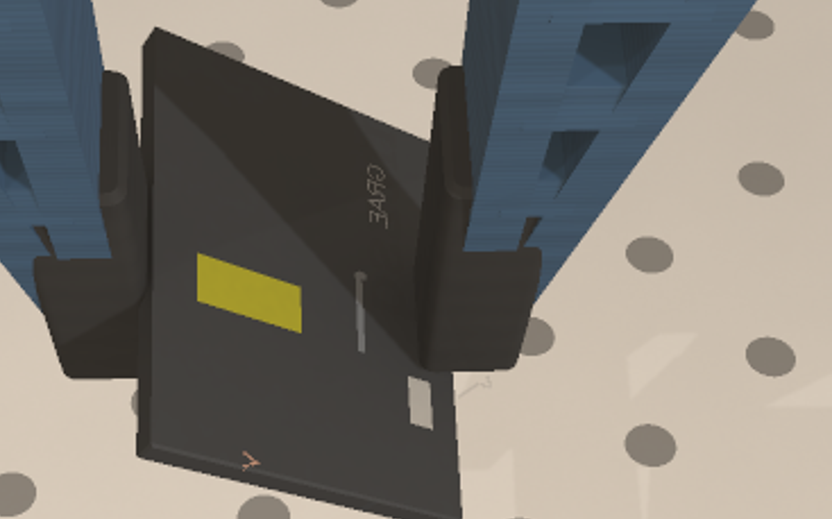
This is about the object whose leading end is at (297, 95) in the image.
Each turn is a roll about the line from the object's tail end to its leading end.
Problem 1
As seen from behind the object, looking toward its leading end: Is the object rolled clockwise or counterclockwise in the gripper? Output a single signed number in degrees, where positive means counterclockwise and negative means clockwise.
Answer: -32
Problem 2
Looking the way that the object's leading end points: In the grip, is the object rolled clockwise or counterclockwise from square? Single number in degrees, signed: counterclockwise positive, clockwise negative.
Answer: -32
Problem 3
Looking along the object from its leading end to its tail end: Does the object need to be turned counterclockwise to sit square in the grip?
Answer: No
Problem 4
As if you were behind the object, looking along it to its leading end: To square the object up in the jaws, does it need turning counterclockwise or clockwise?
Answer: Counterclockwise
